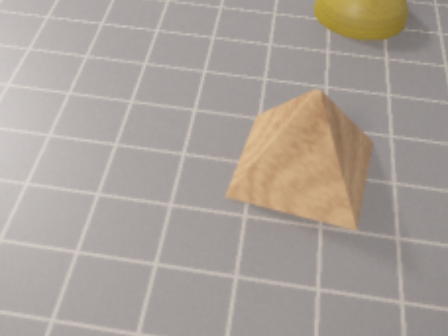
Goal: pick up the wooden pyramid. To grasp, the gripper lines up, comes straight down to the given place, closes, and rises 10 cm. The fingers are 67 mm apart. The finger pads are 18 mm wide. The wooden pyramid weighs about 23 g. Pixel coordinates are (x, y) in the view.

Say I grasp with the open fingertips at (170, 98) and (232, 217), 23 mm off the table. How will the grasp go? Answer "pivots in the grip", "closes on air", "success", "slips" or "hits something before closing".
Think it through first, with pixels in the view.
Way in: clear.
Between the pads: nothing. They close 21 mm to the side of it.
Answer: closes on air
